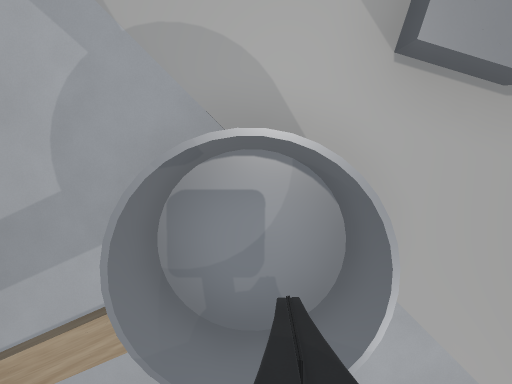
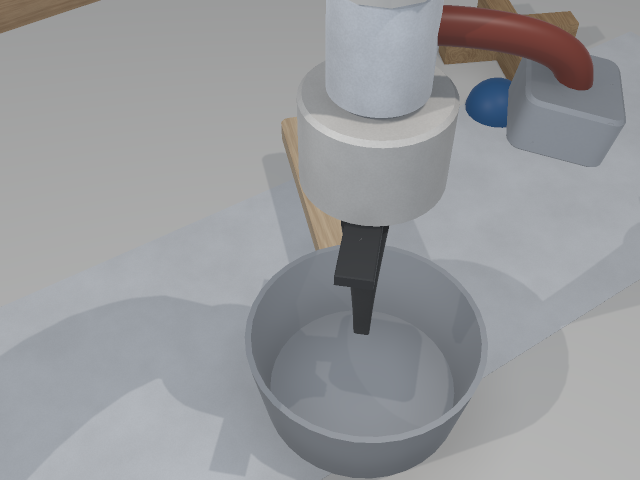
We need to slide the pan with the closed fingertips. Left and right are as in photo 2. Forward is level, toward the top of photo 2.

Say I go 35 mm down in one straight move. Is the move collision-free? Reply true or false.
true
